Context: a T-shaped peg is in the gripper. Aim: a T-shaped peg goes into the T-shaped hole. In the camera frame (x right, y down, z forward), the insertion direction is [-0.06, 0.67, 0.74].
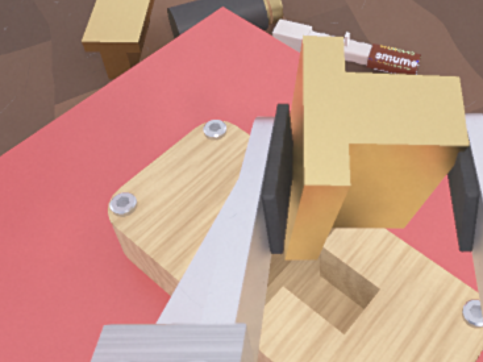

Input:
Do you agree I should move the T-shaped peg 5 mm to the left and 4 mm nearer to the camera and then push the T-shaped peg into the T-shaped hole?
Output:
Not yet. Swing the T-shaped peg's back end 6° to the left and 14° further from the camera, pivoting on its tip. Roll it 42° clockwise, as seen from its back end. Then make that move, and guide it straight in.

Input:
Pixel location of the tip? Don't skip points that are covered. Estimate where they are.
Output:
(344, 200)

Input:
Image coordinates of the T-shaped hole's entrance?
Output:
(318, 277)

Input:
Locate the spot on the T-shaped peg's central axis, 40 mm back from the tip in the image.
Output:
(378, 123)

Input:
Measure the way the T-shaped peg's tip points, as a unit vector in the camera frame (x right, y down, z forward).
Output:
[-0.16, 0.47, 0.87]

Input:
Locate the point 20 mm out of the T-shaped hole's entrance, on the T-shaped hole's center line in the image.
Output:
(319, 237)

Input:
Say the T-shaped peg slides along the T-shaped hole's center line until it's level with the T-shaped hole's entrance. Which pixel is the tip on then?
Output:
(339, 263)

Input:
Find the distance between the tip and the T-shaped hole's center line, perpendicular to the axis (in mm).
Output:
7 mm
